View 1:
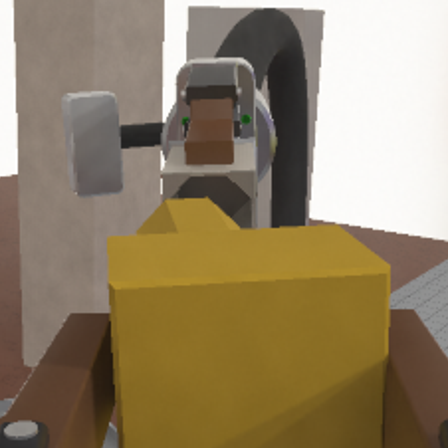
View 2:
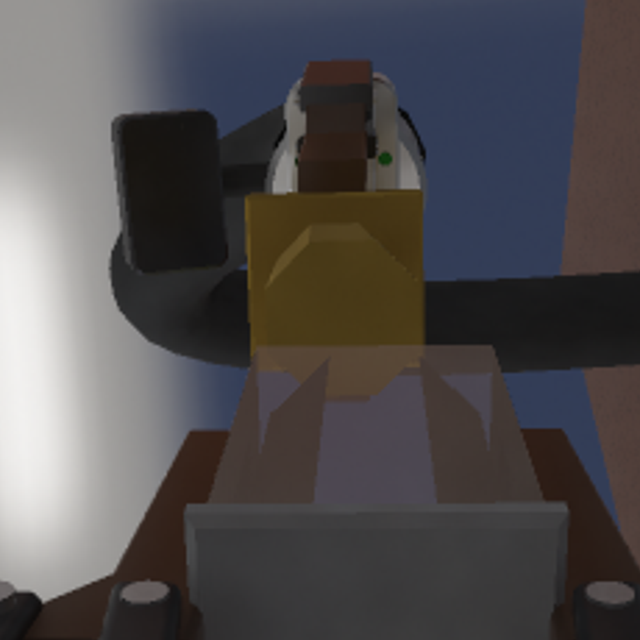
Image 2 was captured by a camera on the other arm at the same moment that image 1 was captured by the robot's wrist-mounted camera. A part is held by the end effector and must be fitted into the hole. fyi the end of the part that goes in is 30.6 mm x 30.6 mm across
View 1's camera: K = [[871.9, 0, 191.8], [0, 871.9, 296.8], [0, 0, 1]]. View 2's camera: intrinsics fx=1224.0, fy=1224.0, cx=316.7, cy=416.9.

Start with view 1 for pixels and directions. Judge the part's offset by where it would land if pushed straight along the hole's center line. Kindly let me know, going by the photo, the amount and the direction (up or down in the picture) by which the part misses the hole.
Up, 5.7 mm
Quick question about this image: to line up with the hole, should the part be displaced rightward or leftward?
It should be displaced rightward.
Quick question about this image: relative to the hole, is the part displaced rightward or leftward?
It's displaced leftward.
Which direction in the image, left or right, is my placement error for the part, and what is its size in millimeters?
Left, 4.8 mm
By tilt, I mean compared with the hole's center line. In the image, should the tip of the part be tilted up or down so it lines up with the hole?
up
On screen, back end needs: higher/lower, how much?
Lower, 3°
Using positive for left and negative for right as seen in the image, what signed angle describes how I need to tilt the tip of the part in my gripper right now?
-8°
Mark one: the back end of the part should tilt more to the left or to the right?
left
